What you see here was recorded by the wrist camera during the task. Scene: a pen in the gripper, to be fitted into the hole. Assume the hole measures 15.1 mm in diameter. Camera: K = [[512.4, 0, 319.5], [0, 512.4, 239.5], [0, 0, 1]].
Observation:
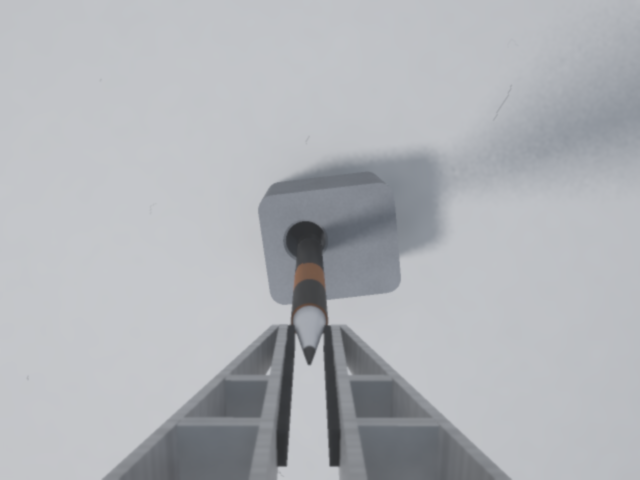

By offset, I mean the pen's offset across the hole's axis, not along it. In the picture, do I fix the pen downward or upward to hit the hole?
Fix it upward in the picture.
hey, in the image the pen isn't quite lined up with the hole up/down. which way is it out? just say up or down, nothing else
down
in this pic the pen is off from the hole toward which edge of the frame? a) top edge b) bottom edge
b
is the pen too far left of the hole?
no
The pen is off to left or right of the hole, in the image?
Right
